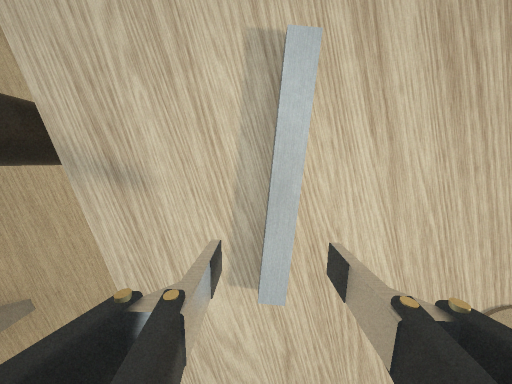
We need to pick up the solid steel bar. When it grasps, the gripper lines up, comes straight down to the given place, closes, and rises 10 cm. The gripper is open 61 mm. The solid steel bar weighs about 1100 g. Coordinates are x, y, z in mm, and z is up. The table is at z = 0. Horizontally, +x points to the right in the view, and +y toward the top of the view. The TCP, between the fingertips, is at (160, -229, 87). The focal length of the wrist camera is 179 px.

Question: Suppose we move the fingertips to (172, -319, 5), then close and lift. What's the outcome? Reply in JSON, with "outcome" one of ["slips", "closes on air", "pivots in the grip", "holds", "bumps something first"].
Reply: {"outcome": "pivots in the grip"}

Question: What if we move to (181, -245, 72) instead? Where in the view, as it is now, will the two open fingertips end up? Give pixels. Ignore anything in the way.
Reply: (258, 266) and (349, 268)

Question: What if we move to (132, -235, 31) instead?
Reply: (204, 229) and (272, 231)

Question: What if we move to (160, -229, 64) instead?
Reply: (229, 238) and (316, 241)

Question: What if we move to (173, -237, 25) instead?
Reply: (250, 229) and (316, 231)
